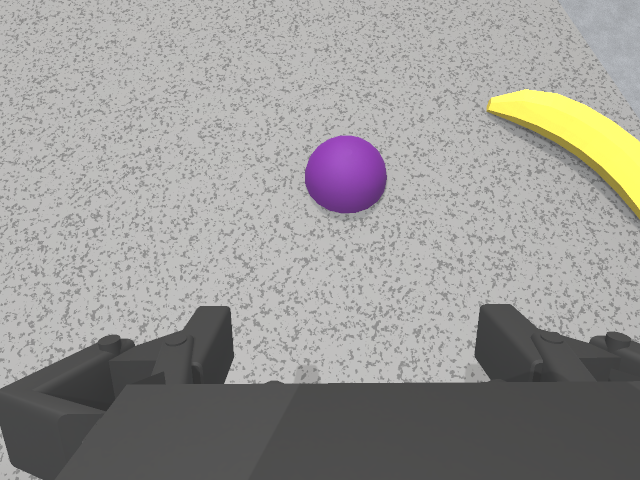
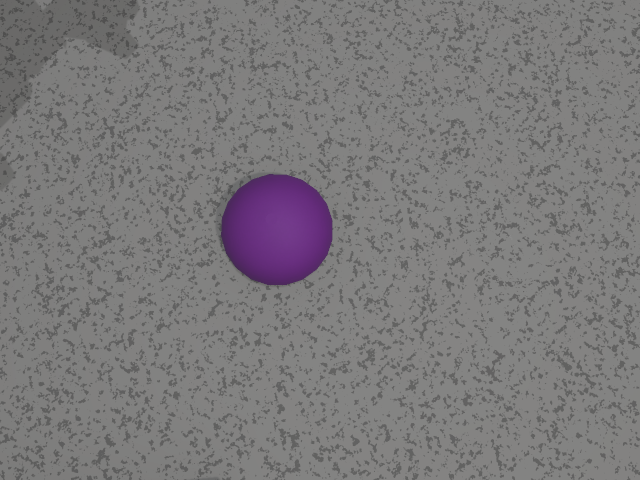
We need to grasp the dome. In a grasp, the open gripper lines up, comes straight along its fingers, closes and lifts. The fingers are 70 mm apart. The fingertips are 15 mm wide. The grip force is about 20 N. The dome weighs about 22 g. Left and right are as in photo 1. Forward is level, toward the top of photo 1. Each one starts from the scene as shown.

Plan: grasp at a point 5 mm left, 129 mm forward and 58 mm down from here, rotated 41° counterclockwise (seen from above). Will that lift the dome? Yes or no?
No

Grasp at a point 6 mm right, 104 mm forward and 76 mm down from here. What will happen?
It slips out as the fingers close.
